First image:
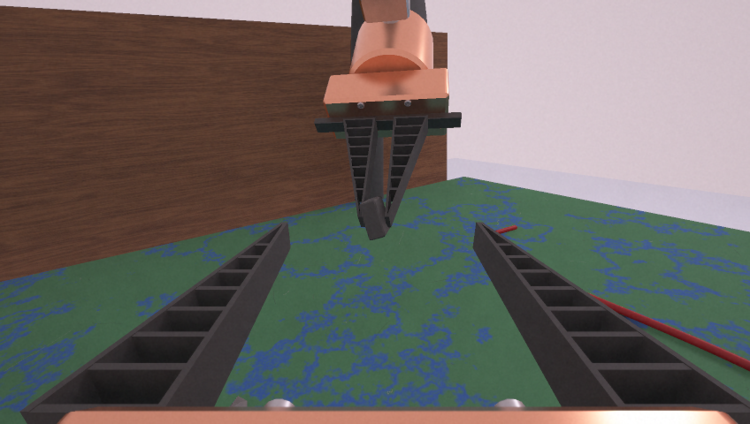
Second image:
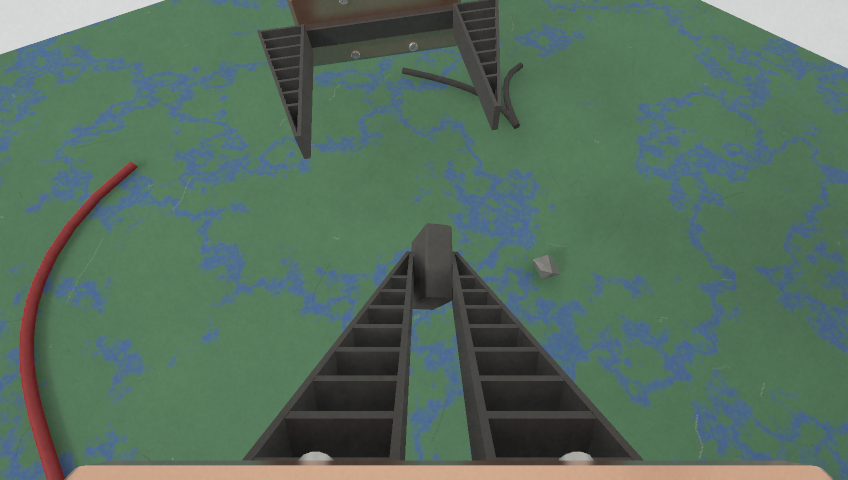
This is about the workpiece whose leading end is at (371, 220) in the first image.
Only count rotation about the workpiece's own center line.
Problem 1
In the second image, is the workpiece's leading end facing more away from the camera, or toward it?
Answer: away
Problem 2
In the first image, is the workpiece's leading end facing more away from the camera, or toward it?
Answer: toward
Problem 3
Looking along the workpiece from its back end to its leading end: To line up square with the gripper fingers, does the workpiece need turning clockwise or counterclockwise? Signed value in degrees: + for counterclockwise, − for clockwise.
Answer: +16
